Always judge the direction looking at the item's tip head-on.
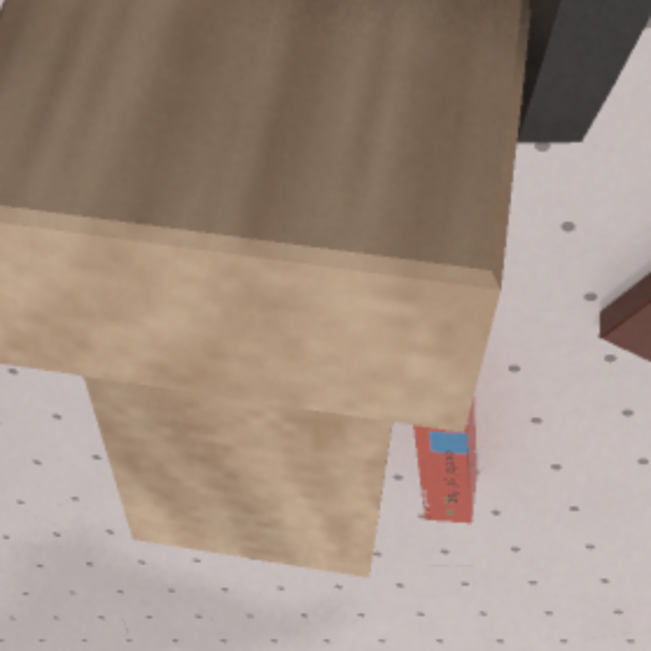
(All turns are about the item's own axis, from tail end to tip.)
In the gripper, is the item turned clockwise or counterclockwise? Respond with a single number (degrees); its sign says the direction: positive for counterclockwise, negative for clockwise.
10.6
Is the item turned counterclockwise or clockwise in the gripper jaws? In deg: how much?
10.6 degrees counterclockwise
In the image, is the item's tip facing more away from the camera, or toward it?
away
